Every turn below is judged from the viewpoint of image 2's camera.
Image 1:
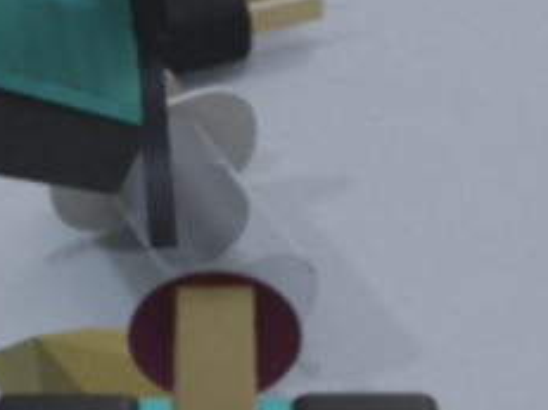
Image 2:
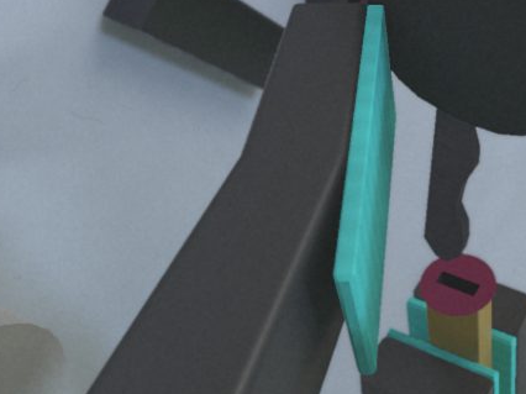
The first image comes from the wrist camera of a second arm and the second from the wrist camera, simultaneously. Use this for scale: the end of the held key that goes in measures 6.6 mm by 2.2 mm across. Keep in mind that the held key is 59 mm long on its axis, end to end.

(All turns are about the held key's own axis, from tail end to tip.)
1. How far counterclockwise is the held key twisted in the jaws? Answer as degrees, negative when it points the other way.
-28.1
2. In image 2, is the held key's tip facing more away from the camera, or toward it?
away
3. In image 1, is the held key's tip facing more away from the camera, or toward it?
toward
